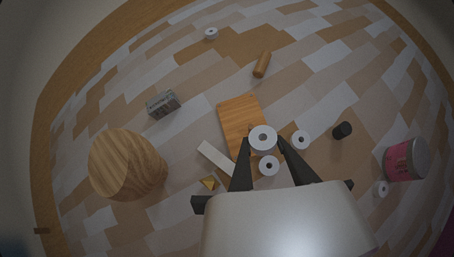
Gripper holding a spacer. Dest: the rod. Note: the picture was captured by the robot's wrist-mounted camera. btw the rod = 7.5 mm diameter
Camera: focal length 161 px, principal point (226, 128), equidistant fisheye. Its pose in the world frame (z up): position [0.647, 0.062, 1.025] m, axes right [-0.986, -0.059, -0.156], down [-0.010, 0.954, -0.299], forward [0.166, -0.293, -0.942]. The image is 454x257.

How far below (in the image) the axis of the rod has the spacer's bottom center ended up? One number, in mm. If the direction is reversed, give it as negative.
27.8
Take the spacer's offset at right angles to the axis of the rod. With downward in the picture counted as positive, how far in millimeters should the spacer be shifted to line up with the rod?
-27.8 mm
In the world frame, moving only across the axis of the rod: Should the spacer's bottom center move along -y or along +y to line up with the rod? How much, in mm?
27.0 mm -y
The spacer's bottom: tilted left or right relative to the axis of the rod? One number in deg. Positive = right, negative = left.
5
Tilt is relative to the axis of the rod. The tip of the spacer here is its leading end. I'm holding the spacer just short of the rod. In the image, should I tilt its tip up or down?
Up
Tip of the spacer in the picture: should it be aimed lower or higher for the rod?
higher
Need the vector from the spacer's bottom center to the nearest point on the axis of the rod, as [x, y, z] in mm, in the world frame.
[12.9, -27.0, 0.0]
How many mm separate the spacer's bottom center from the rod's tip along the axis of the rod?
Can't tell exactly from this far: probably 14 to 34 mm. A closer look would help.
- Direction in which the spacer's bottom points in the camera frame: [0.23, 0.54, 0.81]
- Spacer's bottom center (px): (263, 143)
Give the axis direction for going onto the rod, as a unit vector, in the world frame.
[0.00, 0.00, -1.00]
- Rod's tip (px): (251, 126)
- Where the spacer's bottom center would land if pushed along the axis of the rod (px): (261, 149)
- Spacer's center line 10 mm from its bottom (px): (262, 138)
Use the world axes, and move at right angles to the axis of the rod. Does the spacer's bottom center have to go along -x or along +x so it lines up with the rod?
+x
